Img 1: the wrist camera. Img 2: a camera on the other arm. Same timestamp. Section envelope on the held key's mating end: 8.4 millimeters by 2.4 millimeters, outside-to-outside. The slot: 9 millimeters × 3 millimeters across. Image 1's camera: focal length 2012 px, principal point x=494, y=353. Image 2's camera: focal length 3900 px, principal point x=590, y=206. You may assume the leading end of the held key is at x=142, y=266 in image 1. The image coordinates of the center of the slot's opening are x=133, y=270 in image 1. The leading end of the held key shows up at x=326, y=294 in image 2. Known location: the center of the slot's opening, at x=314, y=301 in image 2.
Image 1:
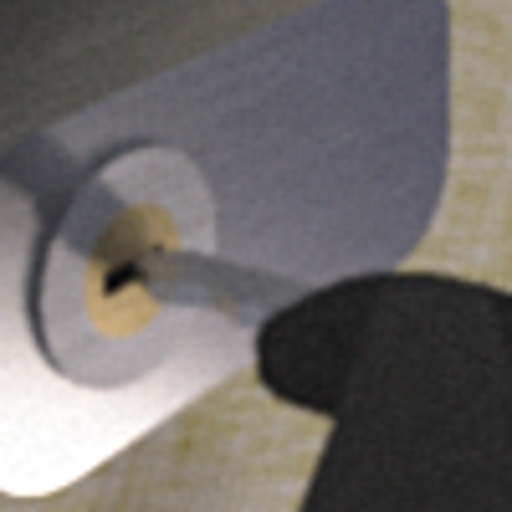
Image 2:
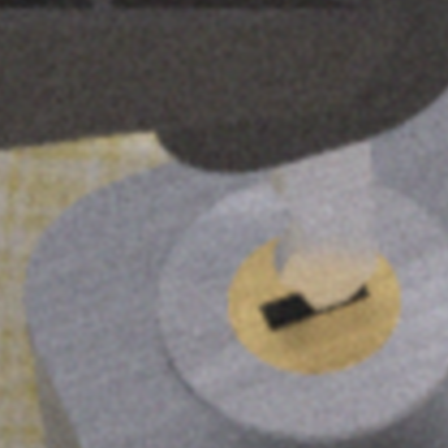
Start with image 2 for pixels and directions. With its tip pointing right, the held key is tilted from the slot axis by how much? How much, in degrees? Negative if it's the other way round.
1
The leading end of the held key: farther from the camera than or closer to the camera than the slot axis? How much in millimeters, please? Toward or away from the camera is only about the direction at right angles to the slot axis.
farther, 0.4 mm
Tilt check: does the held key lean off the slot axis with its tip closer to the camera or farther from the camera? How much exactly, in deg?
closer, 3 degrees
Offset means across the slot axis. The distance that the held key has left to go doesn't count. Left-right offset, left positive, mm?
-1.0 mm
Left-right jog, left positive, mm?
1.0 mm
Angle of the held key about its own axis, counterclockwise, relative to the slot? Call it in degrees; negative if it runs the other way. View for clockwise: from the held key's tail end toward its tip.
-3
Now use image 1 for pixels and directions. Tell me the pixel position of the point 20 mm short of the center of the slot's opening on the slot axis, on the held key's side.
x=287, y=327
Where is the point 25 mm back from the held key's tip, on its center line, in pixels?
x=336, y=325
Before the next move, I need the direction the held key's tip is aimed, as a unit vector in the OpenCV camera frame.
[-0.84, -0.25, 0.49]
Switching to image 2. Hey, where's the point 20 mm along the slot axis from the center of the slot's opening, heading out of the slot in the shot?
x=307, y=159
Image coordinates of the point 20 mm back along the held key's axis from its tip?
x=315, y=143
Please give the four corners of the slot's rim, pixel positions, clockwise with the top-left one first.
x=257, y=306, x=357, y=269, x=371, y=296, x=271, y=333
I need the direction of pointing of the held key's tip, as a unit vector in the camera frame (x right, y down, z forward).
[-0.01, 0.62, 0.79]
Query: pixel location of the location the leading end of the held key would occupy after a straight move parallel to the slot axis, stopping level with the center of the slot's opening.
x=326, y=296
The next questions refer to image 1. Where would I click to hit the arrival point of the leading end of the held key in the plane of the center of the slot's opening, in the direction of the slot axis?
x=140, y=265
